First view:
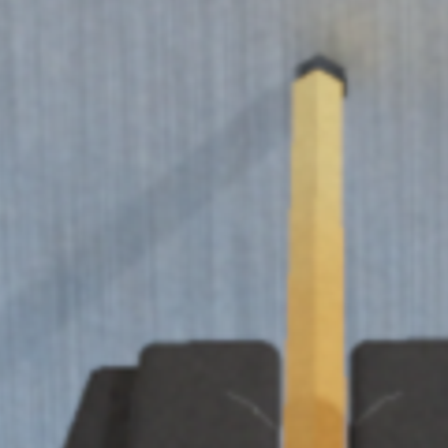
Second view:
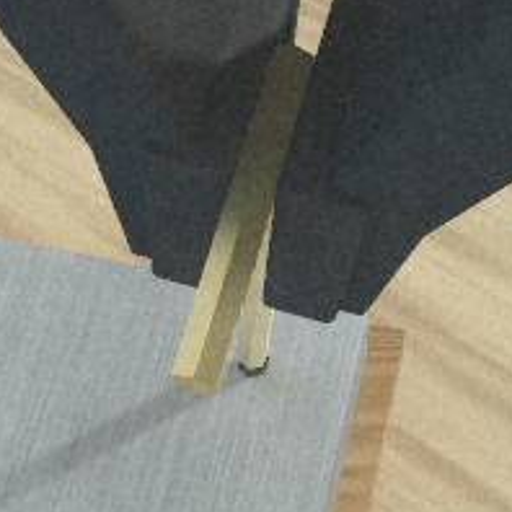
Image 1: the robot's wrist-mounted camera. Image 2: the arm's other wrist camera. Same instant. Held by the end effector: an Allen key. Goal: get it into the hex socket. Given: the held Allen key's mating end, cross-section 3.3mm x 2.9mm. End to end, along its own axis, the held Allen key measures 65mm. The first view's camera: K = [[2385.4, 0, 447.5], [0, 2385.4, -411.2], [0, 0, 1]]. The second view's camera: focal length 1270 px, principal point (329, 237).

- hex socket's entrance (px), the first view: (319, 82)
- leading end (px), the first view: (317, 93)
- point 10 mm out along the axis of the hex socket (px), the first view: (297, 150)
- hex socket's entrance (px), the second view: (253, 362)
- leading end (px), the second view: (252, 356)
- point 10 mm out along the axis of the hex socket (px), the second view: (246, 327)
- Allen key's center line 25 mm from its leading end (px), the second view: (262, 278)
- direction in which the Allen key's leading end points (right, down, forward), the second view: [-0.09, 0.38, 0.92]
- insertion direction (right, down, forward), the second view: [0.01, 0.47, 0.88]
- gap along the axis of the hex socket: 1.8 mm
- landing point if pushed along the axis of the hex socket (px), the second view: (253, 362)
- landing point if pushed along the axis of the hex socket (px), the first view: (321, 81)

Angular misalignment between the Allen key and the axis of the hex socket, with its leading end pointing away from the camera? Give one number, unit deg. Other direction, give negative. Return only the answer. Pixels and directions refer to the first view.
-2

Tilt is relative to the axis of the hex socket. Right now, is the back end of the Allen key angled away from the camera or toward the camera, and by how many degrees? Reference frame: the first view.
Away from the camera, 2 degrees

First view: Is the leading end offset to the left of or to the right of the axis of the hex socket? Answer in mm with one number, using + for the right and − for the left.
+0.1

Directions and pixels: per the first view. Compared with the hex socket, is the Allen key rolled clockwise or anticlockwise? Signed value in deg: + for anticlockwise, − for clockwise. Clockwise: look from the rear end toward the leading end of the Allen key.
-2

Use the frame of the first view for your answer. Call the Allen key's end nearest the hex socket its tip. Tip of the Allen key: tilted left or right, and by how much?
Left by 8°

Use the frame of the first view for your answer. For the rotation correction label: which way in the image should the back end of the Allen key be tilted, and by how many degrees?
Left, 8°

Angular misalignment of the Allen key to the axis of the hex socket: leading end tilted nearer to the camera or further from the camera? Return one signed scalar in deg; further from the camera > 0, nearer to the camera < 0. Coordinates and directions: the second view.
+7

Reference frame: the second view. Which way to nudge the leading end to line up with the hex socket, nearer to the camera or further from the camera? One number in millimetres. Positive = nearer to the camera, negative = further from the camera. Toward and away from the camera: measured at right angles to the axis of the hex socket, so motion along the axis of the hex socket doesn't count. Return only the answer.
0.0

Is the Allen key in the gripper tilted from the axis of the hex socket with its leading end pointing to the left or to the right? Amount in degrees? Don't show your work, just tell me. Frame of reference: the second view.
5 degrees left

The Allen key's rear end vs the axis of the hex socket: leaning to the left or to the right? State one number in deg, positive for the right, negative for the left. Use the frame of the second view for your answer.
+5
